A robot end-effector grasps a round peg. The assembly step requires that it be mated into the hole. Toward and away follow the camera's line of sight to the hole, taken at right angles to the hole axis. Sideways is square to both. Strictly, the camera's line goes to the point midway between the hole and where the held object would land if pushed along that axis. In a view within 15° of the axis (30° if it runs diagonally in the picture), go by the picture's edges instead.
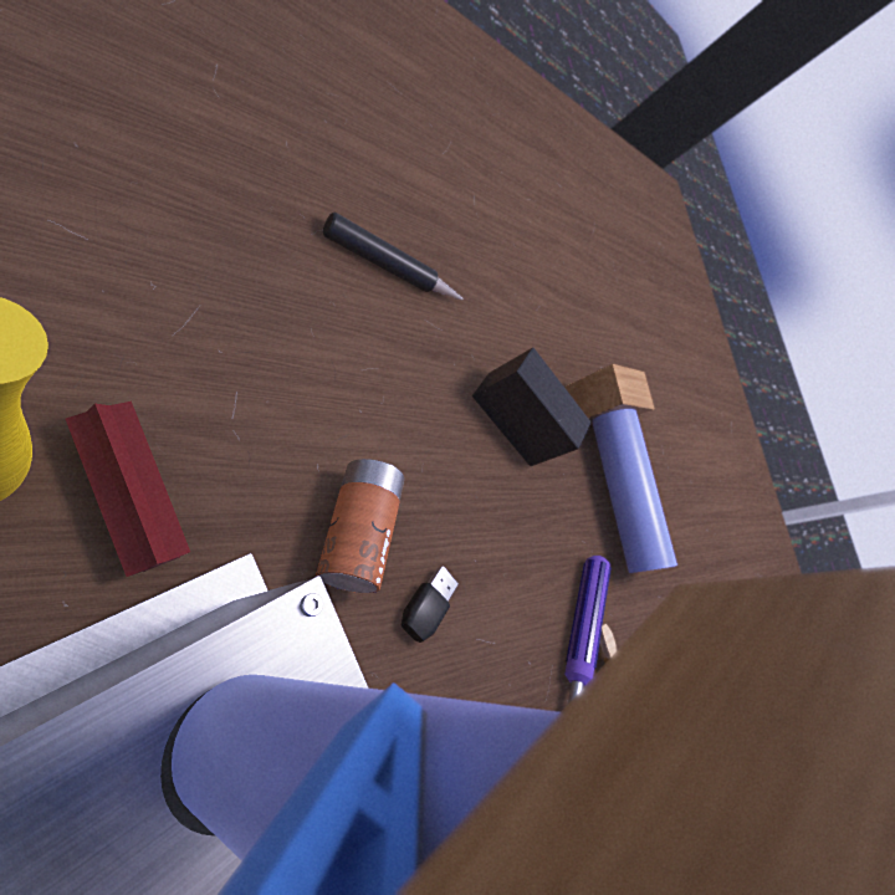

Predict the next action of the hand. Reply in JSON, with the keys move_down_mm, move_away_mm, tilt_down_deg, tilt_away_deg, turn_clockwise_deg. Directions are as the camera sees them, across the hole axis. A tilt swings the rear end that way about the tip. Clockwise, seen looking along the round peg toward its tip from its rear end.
{"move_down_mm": 1.9, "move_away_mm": -0.6, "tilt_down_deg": -3, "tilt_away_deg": 2, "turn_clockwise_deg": 0}
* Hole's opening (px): (235, 753)
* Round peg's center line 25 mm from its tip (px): (286, 764)
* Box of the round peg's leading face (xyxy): [171, 674, 306, 823]
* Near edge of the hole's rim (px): (169, 735)
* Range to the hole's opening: 14.5 cm
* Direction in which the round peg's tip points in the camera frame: [-0.59, 0.27, 0.76]
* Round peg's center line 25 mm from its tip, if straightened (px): (292, 758)
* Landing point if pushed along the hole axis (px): (241, 745)
